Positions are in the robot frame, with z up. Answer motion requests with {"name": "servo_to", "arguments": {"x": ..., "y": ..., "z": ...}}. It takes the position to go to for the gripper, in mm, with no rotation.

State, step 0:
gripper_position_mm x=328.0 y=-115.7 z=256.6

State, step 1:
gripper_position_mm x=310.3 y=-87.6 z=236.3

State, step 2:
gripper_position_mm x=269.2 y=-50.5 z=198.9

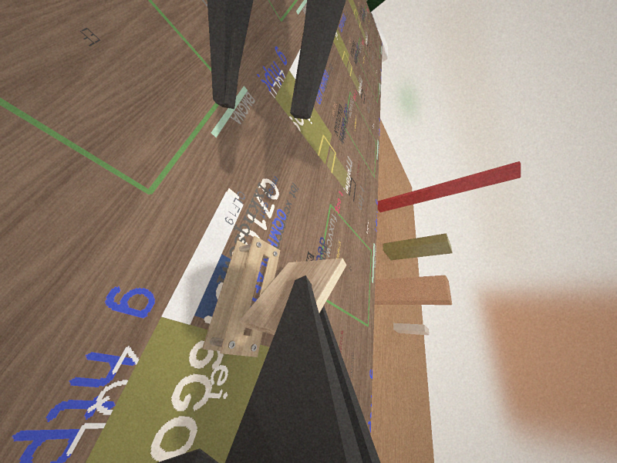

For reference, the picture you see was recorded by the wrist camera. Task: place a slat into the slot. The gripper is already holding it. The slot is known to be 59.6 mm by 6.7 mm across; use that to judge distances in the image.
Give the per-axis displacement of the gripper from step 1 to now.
x=-41.1 y=37.1 z=-37.4
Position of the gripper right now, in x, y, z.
x=269.2 y=-50.5 z=198.9
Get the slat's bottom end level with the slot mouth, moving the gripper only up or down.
{"name": "servo_to", "arguments": {"x": 269.2, "y": -50.5, "z": 193.0}}
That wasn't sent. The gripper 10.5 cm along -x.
{"name": "servo_to", "arguments": {"x": 164.2, "y": -50.5, "z": 198.9}}
